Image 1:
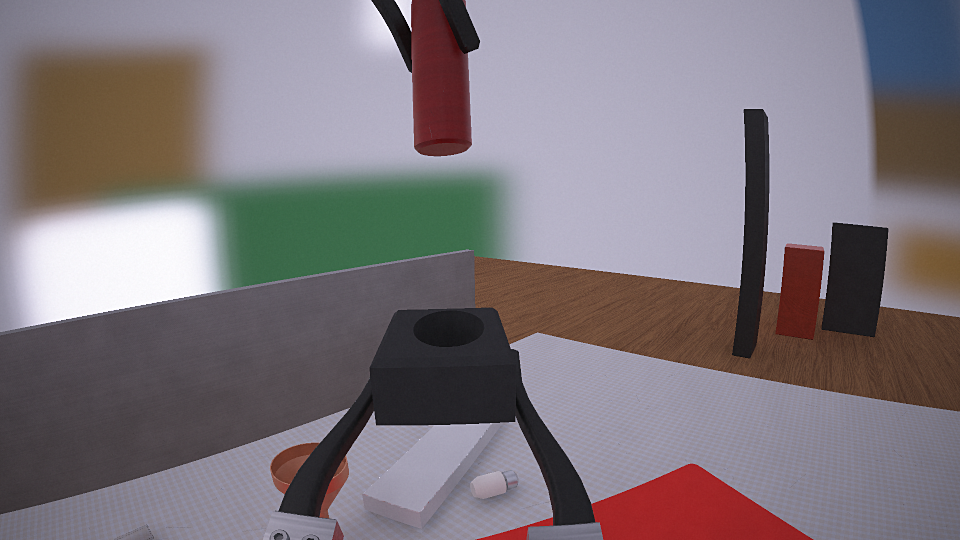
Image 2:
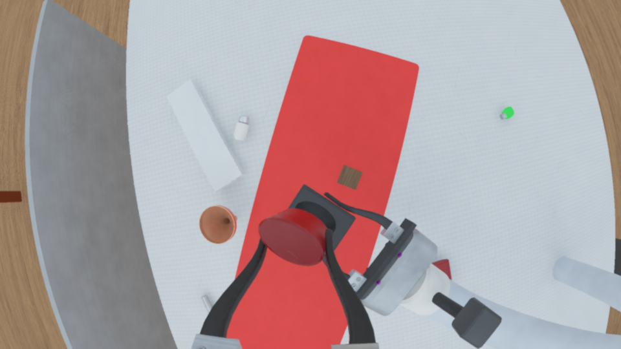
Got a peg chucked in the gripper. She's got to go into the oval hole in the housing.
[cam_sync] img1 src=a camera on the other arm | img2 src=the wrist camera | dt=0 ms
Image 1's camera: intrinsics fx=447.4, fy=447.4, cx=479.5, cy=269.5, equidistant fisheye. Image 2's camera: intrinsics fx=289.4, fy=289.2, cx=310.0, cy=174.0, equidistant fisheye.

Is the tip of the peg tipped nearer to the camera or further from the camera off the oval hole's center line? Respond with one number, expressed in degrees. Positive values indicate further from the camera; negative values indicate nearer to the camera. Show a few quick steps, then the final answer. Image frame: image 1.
If it were straight, the peg would be seen about 95° from end-on
It's seen about 98° from end-on
Its rear end leans 98 - 95 = 3° further from the camera, so its tip points nearer to the camera
Final answer: -3

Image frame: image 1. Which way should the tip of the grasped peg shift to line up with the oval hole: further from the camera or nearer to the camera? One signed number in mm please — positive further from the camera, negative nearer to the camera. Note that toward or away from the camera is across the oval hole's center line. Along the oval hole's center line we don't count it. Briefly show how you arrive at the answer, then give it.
Tip at (443, 150), oval hole at (448, 326)
Gap along the axis ≈ 58.6 mm
Pushed straight in, it lands at (447, 322)
Its miss has a component of 4.3 px further from the camera
Scale that way ≈ 0.87 px/mm
Offset = 4.3 / 0.87 = 4.9 mm
Final answer: -4.9

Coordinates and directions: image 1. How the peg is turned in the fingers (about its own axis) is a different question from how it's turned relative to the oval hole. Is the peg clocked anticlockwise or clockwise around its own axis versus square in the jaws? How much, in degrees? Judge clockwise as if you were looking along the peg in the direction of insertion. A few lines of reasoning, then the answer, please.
Across its tip, its midline runs from (418, 151) to (467, 149)
Square in the fingers, that would run from (421, 149) to (463, 151)
So it's rolled about 28° clockwise
Final answer: 28° clockwise

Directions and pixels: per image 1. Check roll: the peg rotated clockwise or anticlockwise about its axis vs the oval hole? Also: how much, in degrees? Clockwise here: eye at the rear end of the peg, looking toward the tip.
4° anticlockwise

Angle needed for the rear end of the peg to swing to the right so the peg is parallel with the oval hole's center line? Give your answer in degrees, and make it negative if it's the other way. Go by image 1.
1
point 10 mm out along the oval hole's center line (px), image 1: (447, 297)
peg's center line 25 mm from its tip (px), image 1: (440, 78)
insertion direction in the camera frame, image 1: [0.02, 0.98, 0.18]
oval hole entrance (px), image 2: (315, 218)
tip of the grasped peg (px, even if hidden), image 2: (304, 226)
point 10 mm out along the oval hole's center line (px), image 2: (314, 219)
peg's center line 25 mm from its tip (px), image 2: (299, 232)
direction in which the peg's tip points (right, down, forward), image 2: [0.11, 0.03, 0.99]
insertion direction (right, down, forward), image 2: [0.06, 0.02, 1.00]
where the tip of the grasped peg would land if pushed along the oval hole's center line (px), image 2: (310, 215)

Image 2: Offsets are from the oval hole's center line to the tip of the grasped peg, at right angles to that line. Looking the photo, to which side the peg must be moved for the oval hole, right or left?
Right

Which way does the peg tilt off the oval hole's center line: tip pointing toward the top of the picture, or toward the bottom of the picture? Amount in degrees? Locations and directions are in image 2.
0°
